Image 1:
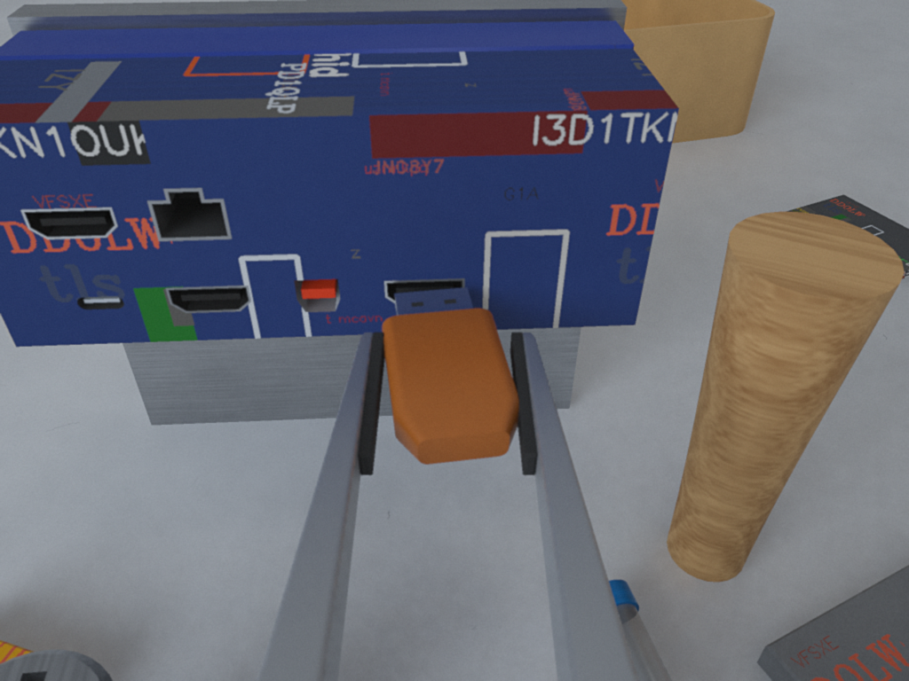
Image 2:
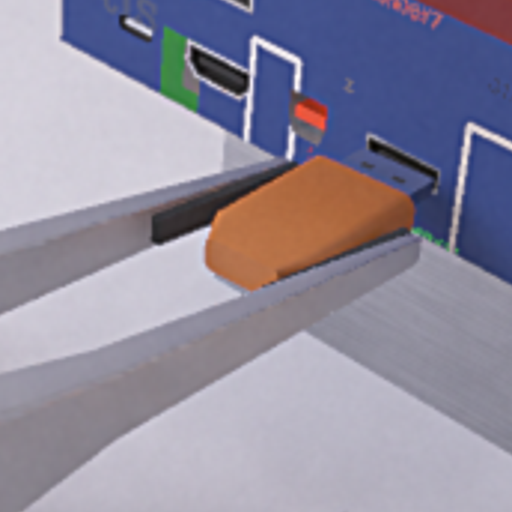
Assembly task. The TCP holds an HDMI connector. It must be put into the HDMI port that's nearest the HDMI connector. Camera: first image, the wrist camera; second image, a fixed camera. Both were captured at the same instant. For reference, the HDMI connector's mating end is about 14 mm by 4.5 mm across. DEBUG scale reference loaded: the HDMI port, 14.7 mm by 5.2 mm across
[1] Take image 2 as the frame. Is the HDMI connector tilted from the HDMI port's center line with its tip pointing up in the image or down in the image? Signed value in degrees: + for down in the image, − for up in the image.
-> -4
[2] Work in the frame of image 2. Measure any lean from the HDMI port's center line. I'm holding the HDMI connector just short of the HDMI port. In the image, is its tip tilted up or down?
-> Up
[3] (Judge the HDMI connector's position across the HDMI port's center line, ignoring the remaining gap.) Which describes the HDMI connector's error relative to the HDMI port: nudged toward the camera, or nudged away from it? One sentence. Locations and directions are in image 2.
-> It's nudged toward the camera.
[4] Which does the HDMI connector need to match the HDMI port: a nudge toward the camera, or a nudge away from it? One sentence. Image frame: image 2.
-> It needs a nudge away from the camera.
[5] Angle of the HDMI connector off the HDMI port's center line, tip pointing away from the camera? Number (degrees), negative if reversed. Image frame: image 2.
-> 3
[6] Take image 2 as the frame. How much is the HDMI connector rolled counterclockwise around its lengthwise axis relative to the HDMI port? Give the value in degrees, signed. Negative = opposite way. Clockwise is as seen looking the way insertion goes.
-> 0
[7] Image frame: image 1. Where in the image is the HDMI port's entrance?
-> x=424, y=292
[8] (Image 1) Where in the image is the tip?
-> x=431, y=299
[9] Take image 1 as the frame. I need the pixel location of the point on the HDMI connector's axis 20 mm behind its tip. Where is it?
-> x=446, y=367
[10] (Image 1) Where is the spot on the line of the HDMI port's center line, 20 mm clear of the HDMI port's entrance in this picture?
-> x=428, y=358
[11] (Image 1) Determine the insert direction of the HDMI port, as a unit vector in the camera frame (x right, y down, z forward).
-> [-0.06, -0.63, 0.77]
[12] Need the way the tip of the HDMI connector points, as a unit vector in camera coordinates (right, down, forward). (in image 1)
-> [-0.15, -0.63, 0.76]
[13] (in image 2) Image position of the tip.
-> x=397, y=175
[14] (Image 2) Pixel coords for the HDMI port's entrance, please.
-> x=401, y=167
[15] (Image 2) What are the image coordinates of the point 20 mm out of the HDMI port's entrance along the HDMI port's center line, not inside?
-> x=315, y=208
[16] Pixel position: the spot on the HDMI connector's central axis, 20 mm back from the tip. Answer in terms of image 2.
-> x=319, y=222
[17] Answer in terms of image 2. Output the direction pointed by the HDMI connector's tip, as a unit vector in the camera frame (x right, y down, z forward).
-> [0.68, -0.44, 0.59]
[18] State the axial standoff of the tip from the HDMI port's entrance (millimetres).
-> 2.1
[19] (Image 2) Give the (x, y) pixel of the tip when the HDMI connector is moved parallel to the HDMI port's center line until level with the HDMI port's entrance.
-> x=406, y=171
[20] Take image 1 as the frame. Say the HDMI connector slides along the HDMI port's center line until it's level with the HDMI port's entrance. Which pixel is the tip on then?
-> x=430, y=292
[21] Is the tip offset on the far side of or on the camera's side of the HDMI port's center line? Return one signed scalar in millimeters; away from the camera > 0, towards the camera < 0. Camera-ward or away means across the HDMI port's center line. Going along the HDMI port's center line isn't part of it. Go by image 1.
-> 0.2
